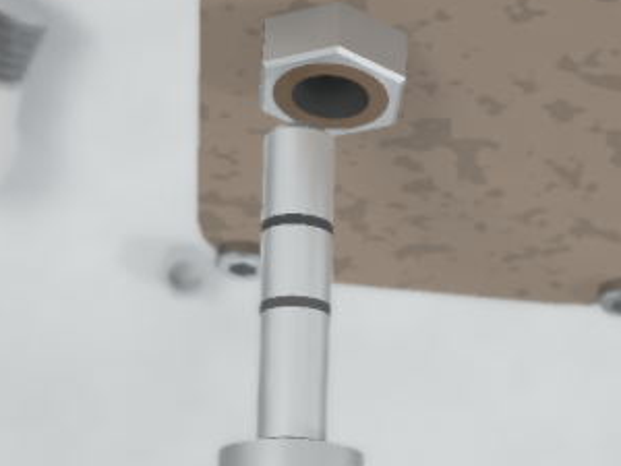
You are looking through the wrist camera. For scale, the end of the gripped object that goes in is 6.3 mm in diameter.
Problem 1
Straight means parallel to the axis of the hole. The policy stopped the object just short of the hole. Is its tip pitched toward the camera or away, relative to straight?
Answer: Its tip is pitched toward the camera.
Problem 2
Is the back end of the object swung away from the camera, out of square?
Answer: Yes
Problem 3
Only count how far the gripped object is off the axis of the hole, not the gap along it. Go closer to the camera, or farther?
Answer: Closer.
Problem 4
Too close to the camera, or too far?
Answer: Too far.
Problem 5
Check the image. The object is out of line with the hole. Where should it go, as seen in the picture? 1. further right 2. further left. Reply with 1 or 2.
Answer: 1
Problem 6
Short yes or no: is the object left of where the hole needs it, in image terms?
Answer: Yes
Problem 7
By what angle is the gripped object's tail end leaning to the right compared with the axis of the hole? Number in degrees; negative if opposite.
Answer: 2
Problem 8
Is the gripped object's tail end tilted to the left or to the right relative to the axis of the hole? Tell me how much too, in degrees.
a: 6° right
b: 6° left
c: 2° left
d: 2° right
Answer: d
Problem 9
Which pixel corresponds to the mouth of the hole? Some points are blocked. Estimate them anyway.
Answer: (330, 97)
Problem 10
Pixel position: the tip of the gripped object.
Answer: (299, 131)
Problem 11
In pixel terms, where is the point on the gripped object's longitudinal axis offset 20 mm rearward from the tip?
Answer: (294, 344)
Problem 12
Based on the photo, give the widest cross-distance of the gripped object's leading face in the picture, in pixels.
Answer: 49
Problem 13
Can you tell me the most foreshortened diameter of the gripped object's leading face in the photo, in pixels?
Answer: 20
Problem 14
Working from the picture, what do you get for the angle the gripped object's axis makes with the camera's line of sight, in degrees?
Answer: 66
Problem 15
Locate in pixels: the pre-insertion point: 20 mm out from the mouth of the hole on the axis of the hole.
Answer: (319, 297)
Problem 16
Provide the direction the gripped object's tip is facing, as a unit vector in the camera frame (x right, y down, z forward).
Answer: [0.01, -0.99, 0.17]
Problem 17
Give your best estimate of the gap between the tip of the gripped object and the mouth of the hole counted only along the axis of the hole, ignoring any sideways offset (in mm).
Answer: 3.0
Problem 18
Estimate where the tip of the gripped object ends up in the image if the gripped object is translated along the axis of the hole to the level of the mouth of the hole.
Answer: (301, 103)
